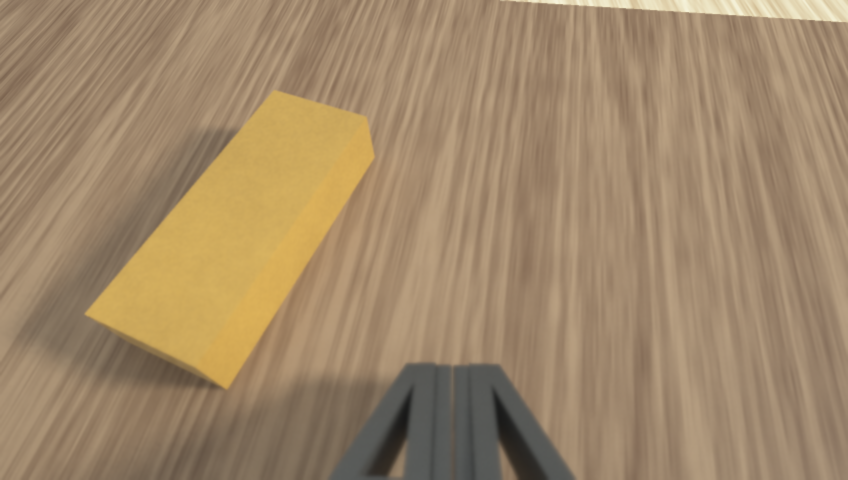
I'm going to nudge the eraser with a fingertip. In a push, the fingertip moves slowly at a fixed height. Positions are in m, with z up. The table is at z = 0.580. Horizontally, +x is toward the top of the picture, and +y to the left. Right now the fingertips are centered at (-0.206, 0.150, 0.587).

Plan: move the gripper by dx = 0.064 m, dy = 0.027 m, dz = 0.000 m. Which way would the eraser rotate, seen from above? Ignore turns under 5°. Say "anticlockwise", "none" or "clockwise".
anticlockwise

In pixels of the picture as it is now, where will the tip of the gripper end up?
(323, 104)
